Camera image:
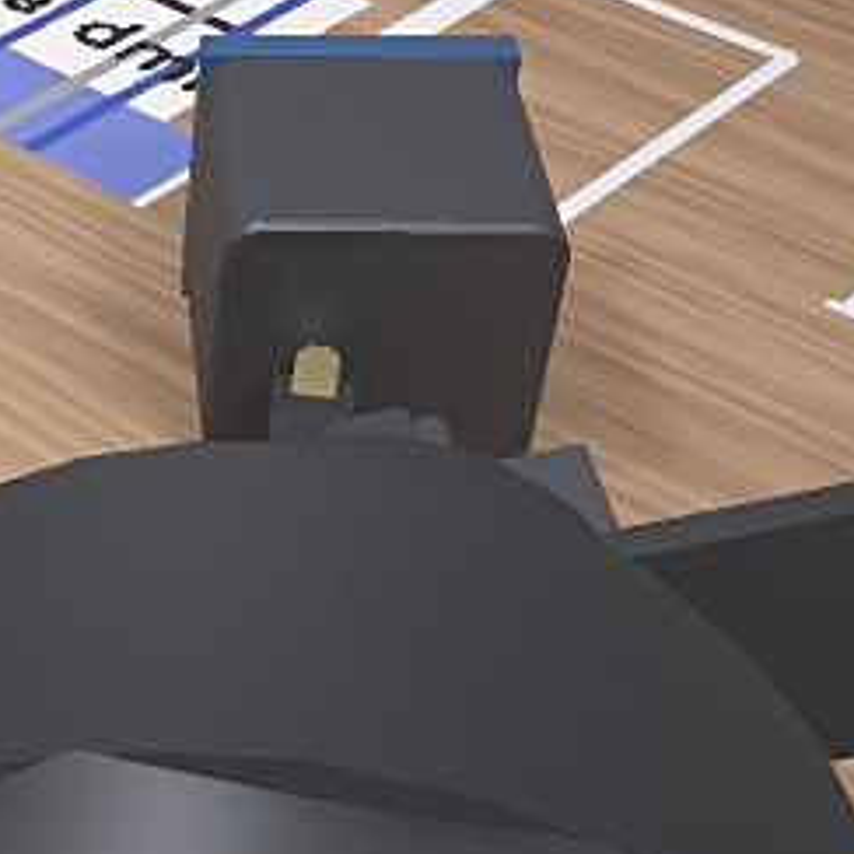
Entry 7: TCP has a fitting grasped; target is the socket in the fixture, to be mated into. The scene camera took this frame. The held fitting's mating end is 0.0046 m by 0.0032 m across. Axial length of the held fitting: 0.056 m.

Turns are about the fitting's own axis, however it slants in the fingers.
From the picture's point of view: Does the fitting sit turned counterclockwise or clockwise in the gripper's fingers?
clockwise
